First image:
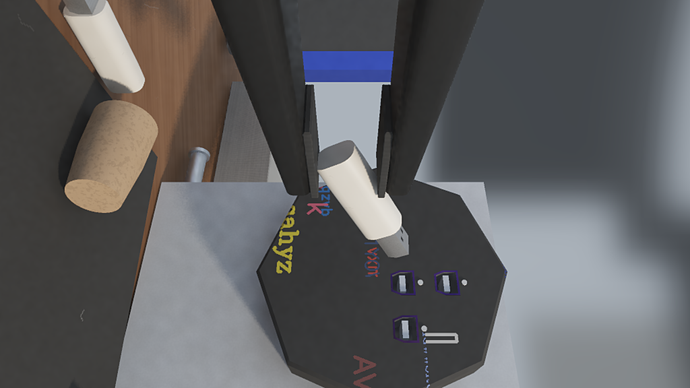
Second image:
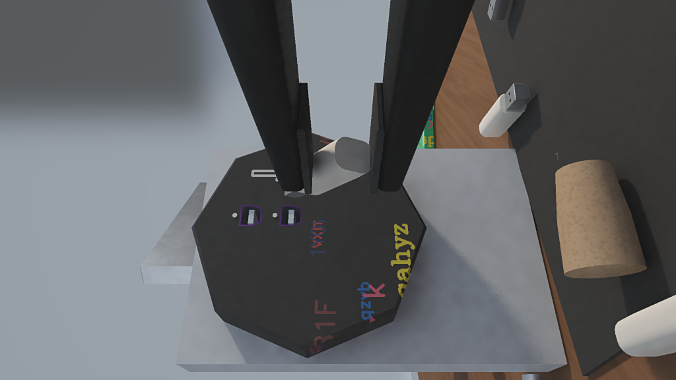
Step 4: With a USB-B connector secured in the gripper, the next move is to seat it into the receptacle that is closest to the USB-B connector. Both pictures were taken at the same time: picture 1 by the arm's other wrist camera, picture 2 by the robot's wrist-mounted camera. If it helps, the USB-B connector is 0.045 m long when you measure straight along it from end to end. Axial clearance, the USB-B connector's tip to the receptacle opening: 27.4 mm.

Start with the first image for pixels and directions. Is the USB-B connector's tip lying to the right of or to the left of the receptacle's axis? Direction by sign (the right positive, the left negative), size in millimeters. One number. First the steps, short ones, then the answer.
Tip at (398, 248), receptacle at (402, 282)
Gap along the axis ≈ 27.4 mm
Pushed straight in, it lands at (392, 277)
Its miss has a component of 11.6 px to the left
Scale that way ≈ 2.64 px/mm
Offset = 11.6 / 2.64 = 4.4 mm
=> -4.4
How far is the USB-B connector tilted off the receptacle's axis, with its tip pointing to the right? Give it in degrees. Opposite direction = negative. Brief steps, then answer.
Tip at (398, 248)
30 mm back along its center line: (357, 189)
If it were straight, that would be at (408, 204)
The difference has a component of 54.2 px to the left
At about 3.46 px/mm, that's 54.2 / 3.46 = 15.7 mm
Its back end leans asin(15.7 / 30) = 32° that way, so its tip points to the right
=> 32
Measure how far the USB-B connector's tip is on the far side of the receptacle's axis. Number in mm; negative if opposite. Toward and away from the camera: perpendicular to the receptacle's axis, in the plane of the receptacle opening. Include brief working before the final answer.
The first image: tip at (398, 248), receptacle at (402, 282)
The second image: tip at (294, 187), receptacle at (290, 215)
Let g be the gap along the axis, d the offset away from the first image's camera, and s the offset to the right in the first image
s ≈ -4.4 mm
In the first image it looks 10.5 mm out along the axis: 0.36 g + 0.93 d + 0.03 s = 10.5
In the second image it looks 9.9 mm out along the axis: 0.46 g - 0.77 d + 0.44 s = 9.9
Solving: g = 27.2 mm, d = 0.9 mm
=> 0.9
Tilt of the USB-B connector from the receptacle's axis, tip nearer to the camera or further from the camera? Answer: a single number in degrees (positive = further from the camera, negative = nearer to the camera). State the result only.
-8
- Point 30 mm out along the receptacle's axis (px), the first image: (411, 250)
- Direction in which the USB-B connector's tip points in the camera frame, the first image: [0.47, 0.66, 0.59]
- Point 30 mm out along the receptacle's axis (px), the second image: (283, 178)
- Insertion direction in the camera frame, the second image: [0.00, 0.50, 0.86]
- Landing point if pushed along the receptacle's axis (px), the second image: (300, 220)
